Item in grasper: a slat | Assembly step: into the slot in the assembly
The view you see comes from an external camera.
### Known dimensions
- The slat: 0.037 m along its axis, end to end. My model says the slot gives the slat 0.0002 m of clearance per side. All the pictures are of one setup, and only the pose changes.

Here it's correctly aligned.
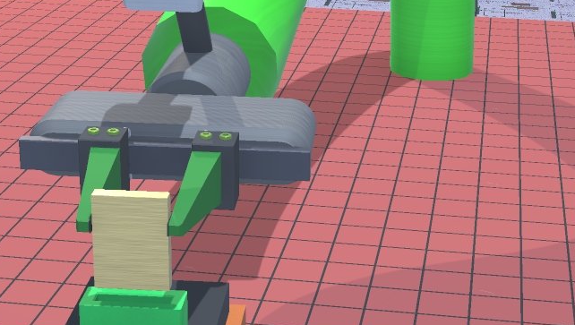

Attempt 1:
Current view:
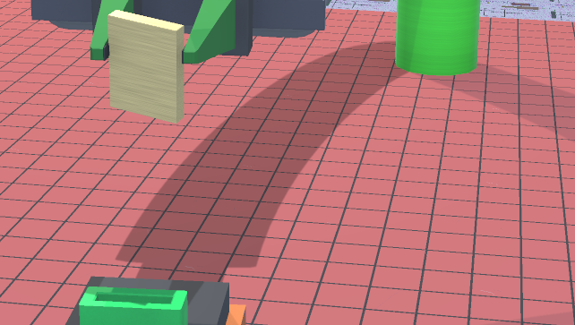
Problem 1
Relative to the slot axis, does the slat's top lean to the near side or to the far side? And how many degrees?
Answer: 10.1° to the near side
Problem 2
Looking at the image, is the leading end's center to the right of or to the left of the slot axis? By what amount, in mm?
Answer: 6.7 mm right
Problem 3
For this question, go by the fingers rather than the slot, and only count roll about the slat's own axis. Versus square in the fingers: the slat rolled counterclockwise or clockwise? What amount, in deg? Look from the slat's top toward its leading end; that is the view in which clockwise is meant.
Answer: 19.5° clockwise
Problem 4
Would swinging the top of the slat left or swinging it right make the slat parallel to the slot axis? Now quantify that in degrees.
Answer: 0.4° left
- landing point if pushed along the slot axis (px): (151, 276)
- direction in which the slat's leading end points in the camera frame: [-0.05, 0.87, 0.48]
